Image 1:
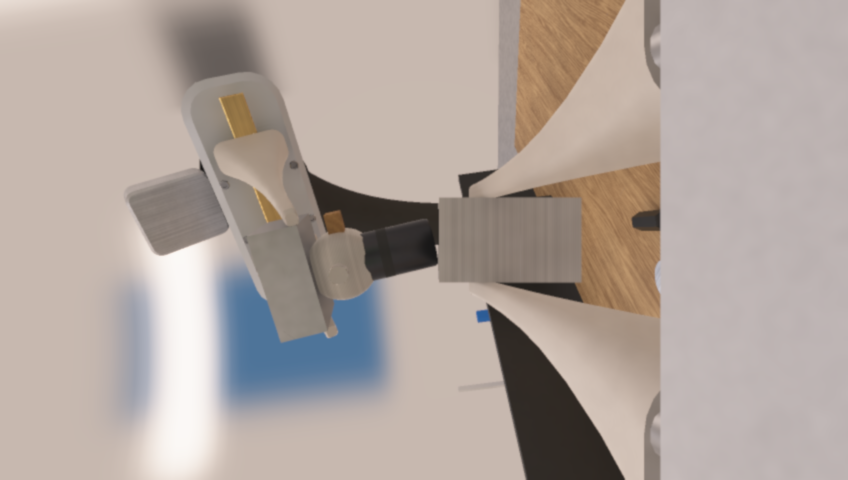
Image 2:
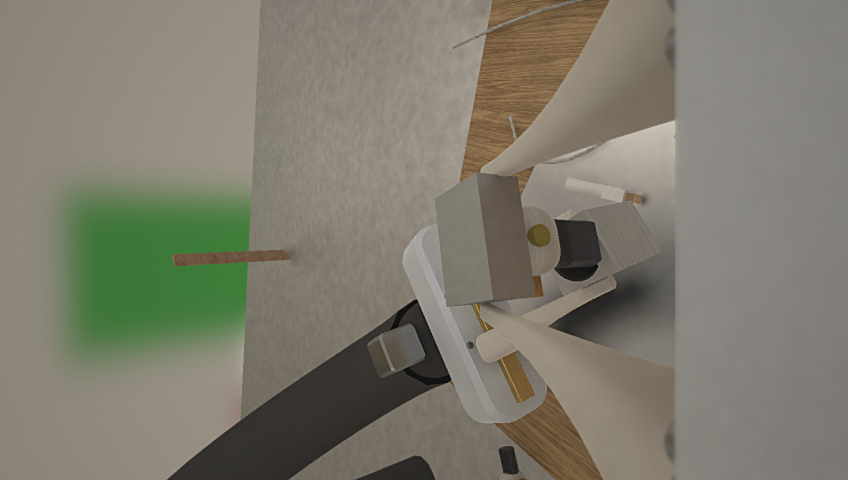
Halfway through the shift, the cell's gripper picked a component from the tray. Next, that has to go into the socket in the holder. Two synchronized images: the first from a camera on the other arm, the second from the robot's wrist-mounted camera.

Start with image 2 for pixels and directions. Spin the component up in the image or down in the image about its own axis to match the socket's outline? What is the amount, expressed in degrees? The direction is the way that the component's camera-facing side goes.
up, 14°

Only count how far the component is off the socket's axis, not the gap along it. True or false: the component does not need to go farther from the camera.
False

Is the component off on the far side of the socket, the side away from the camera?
No

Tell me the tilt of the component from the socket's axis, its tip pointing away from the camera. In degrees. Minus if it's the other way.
-8

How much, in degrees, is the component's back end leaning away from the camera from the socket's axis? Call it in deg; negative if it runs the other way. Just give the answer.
8

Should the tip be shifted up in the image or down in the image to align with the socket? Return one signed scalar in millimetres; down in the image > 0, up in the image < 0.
2.3
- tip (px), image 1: (432, 241)
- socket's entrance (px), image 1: (438, 240)
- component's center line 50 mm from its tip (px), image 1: (301, 272)
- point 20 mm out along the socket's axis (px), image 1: (382, 240)
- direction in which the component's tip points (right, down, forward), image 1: [0.97, -0.23, 0.08]
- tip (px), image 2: (587, 243)
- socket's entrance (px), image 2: (572, 254)
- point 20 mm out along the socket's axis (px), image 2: (545, 263)
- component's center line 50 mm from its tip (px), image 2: (486, 243)
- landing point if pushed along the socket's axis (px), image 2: (590, 243)
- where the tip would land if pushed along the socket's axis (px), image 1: (438, 241)

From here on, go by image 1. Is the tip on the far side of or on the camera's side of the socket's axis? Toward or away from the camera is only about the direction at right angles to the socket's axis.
far side

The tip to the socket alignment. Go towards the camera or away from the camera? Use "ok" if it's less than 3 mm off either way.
towards
